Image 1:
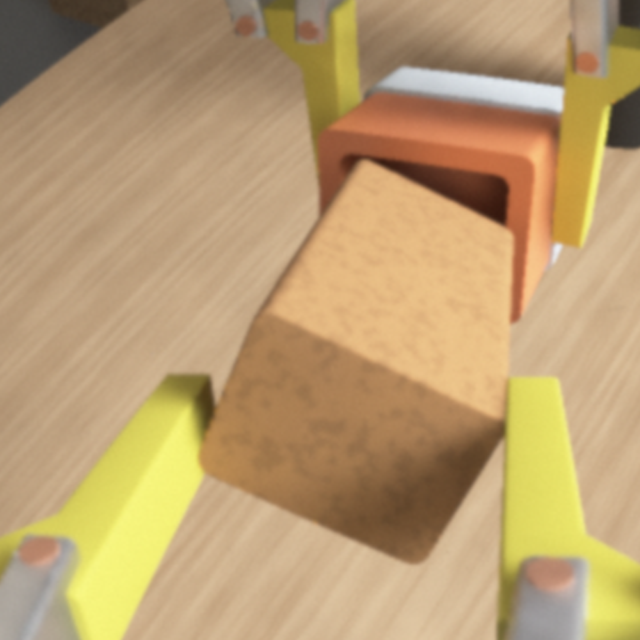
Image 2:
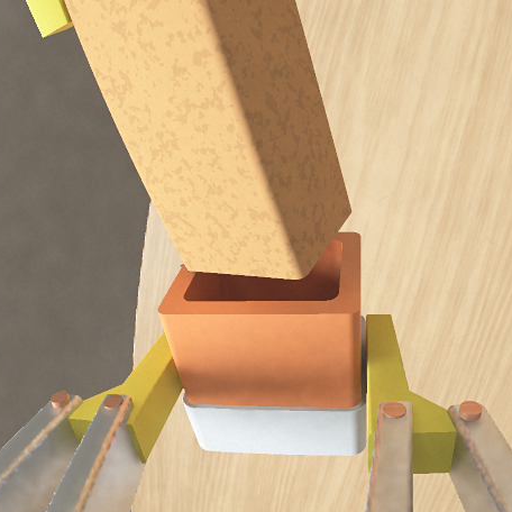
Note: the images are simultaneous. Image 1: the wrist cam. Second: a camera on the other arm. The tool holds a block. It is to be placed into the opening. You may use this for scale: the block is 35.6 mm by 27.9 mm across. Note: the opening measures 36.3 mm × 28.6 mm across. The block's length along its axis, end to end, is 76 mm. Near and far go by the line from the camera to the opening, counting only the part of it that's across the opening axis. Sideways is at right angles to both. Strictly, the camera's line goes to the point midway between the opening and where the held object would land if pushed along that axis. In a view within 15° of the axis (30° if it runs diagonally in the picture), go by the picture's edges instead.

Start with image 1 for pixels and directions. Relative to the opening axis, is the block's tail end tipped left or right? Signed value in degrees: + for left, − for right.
-6.7
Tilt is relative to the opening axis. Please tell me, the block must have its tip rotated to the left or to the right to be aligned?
To the right.
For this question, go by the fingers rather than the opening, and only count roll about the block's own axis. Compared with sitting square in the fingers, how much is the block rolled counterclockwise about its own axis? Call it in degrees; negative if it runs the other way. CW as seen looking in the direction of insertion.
-27.6
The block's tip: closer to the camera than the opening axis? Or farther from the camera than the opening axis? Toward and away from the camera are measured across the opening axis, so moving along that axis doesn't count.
farther
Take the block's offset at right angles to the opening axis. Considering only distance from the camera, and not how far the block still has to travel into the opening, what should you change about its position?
Move it closer to the camera
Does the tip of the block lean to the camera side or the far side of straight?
It leans to the far side, by 11.7°.
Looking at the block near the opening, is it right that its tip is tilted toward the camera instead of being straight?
No
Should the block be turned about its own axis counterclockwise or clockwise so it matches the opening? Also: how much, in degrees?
22.6 deg counterclockwise
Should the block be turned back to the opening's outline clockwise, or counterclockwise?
counterclockwise
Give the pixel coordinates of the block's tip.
(408, 252)
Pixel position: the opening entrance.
(420, 227)
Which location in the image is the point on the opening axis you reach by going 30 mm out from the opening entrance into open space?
(368, 291)
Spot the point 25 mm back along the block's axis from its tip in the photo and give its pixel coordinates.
(392, 299)
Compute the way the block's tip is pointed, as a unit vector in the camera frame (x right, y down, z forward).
[0.04, -0.49, 0.87]
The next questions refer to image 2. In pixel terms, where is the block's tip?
(268, 239)
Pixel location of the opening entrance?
(267, 267)
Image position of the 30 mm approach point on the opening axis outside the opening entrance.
(253, 149)
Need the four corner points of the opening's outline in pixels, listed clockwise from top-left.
(212, 242), (342, 239), (338, 300), (180, 301)
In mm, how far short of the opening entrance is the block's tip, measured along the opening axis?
6.2 mm
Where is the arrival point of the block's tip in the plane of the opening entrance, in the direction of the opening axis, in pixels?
(270, 261)
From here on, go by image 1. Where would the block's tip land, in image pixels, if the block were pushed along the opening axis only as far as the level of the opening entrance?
(418, 240)
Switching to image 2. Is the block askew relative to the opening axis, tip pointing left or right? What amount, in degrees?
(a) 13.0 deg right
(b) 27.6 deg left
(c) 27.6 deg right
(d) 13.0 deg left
a
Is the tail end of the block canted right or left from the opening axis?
left
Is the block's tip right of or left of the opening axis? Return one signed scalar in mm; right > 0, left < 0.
1.1
